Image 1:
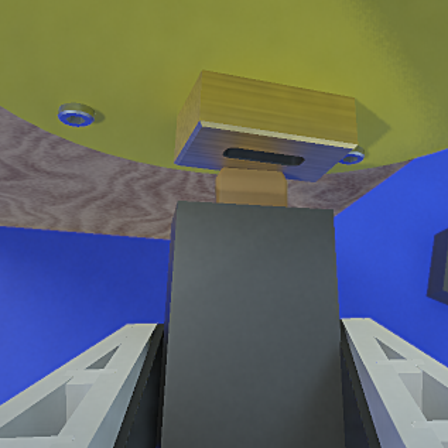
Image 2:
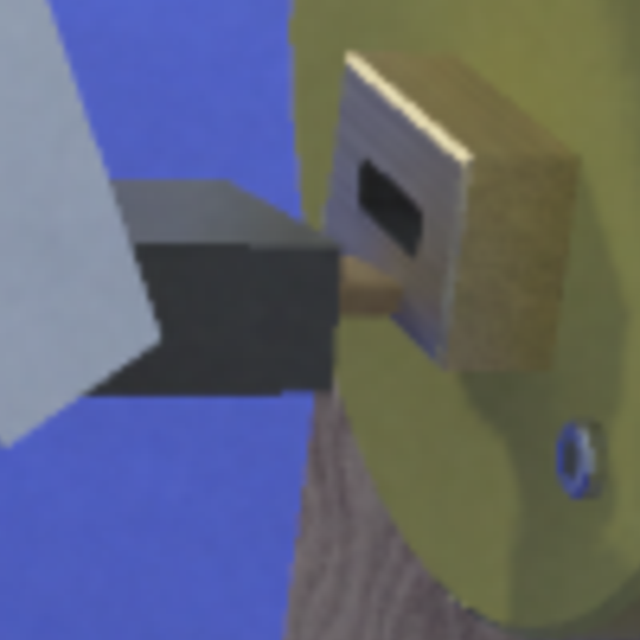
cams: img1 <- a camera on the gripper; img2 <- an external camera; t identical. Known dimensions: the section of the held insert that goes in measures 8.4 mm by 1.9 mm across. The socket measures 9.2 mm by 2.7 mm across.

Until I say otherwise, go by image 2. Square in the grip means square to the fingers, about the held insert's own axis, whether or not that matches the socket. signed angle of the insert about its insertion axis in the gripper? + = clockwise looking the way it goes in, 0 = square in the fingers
+11.2°
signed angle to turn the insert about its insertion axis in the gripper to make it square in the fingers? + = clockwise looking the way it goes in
-11.2°
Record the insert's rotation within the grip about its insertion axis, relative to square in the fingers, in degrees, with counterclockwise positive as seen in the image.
-11.2°
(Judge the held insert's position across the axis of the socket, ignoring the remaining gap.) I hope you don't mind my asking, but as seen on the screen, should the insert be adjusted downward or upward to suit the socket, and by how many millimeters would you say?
Upward, 4.1 mm
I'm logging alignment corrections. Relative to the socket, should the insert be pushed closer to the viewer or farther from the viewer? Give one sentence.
It should be pushed closer to the viewer.
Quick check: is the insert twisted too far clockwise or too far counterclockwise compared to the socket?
counterclockwise
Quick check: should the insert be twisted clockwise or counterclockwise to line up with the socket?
clockwise
